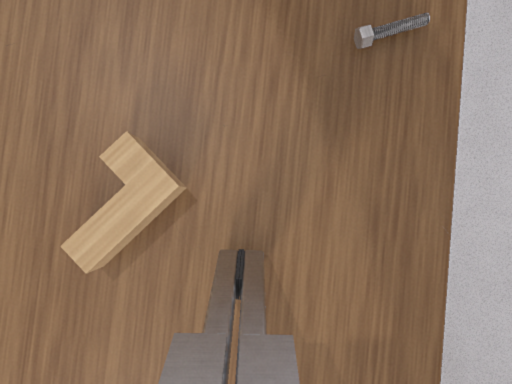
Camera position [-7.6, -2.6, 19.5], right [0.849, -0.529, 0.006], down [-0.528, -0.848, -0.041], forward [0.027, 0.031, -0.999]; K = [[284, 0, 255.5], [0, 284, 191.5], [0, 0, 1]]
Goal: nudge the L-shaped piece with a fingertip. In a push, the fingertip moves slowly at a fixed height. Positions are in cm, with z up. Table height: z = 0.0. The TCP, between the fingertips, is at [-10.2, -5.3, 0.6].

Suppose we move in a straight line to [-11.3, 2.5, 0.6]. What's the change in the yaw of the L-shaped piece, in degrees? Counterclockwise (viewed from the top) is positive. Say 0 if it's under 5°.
35

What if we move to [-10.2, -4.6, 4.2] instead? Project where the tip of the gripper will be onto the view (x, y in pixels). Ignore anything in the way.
[231, 260]

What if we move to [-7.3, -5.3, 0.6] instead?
[278, 235]
